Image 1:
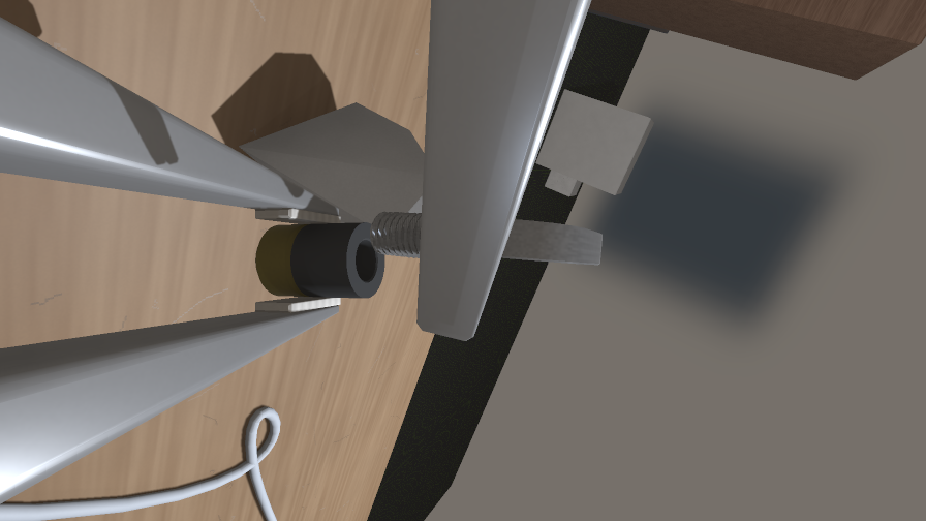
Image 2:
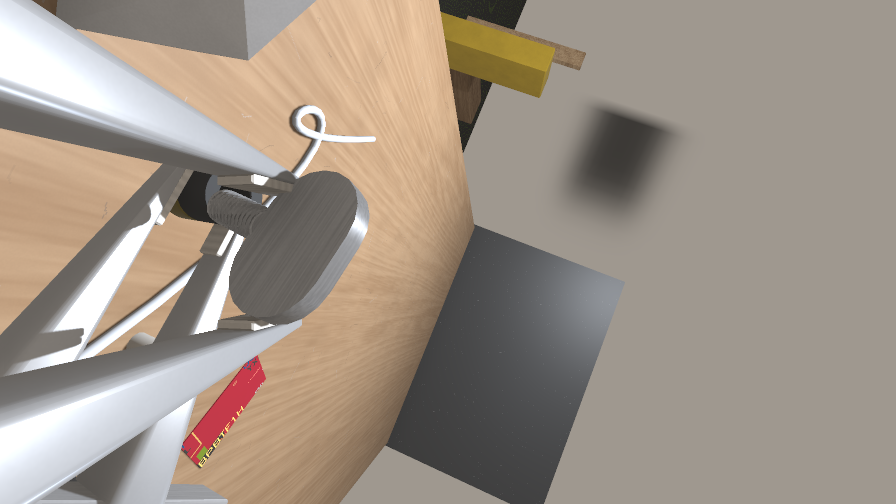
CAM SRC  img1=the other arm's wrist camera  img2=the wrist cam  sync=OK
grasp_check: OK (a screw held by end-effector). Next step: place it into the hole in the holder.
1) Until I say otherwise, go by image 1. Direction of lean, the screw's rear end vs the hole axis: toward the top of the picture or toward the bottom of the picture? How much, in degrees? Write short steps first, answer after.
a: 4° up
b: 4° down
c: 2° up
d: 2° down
Tip at (383, 233)
30 mm back along its center line: (503, 241)
If it were straight, that would be at (513, 230)
The difference has a component of 11.6 px toward the bottom of the picture
At about 4.96 px/mm, that's 11.6 / 4.96 = 2.3 mm
Its rear end leans asin(2.3 / 30) = 4° that way, so its tip points toward the top of the picture
So: b
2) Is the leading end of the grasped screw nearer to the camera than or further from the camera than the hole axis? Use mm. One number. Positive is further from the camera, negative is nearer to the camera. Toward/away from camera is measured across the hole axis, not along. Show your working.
Image 1: tip at (383, 233), hole at (367, 260)
Image 2: tip at (223, 205), hole at (235, 195)
Let g be the gap along the axis, d the offset away from image 1's camera, and s the offset downward in image 1
s ≈ -6.4 mm
In image 1 it looks 3.5 mm out along the axis: 0.87 g + 0.49 d + 0.02 s = 3.5
In image 2 it looks 3.1 mm across the axis (down is positive): -0.91 d + 0.42 s = 3.1
Solving: g = 7.8 mm, d = -6.4 mm
So: -6.4
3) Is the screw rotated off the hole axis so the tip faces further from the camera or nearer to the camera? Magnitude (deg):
further, 11°
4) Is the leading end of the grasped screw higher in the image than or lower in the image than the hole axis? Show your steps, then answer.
Tip at (383, 233), hole at (367, 260)
Gap along the axis ≈ 7.8 mm
Pushed straight in, it lands at (352, 233)
Its miss has a component of 26.7 px toward the top of the picture
Scale that way ≈ 4.18 px/mm
Offset = 26.7 / 4.18 = 6.4 mm
So: higher
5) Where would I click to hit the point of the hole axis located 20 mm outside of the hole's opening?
(443, 260)
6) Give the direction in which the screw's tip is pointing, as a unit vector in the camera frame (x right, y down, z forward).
[-0.87, -0.08, 0.48]
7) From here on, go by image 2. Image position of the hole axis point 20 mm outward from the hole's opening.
(278, 200)
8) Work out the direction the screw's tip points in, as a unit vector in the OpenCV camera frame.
[-0.80, -0.33, 0.49]
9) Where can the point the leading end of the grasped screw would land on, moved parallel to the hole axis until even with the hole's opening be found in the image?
(207, 203)
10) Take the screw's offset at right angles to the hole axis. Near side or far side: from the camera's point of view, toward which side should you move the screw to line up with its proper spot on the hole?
Far side
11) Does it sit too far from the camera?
No.
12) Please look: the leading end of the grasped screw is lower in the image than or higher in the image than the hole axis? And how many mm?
lower, 3.3 mm
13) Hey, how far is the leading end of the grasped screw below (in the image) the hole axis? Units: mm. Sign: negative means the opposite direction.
3.3
